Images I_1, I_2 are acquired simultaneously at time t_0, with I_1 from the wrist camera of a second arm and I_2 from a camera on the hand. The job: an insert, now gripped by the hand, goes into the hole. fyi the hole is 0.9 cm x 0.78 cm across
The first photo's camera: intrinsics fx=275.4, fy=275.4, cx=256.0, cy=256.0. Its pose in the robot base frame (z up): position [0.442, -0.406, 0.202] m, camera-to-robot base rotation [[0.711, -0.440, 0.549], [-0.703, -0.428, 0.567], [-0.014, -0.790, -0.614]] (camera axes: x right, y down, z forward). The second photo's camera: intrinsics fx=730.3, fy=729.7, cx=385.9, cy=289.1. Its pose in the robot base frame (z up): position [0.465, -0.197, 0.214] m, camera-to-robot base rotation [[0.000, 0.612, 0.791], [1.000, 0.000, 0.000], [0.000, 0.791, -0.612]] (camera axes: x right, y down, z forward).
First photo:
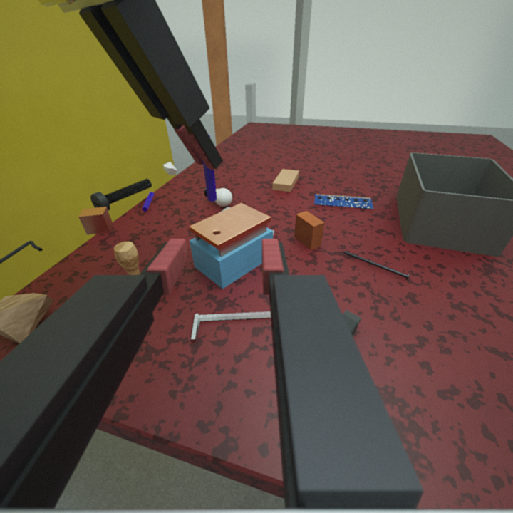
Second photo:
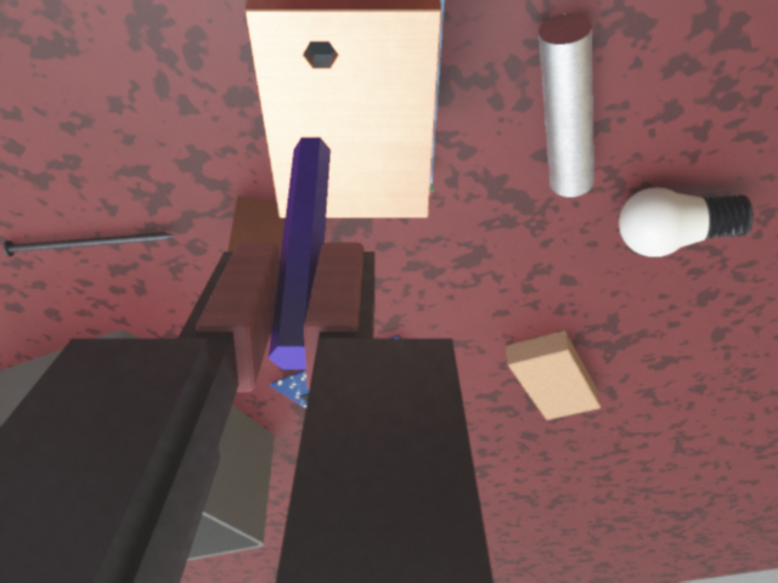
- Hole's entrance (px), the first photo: (216, 232)
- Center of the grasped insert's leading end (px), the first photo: (212, 199)
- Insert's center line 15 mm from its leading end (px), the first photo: (210, 183)
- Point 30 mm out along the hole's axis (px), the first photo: (213, 205)
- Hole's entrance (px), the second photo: (320, 55)
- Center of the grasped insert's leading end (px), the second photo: (312, 149)
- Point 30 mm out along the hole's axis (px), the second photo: (313, 133)
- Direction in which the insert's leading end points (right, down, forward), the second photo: [0.00, -0.79, 0.61]
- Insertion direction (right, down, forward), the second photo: [0.00, -0.79, 0.61]
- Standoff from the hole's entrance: 35.6 mm
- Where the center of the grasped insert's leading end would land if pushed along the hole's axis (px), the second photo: (320, 54)
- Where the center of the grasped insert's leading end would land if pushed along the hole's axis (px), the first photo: (216, 232)
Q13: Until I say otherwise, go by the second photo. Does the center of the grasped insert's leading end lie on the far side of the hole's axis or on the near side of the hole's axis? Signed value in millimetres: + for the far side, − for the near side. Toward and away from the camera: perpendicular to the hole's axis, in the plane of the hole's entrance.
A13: -0.2
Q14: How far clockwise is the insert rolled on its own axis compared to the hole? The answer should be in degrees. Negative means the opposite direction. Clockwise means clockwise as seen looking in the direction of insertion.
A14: 0
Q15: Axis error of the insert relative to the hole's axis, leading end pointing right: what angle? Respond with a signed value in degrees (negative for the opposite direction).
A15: 0
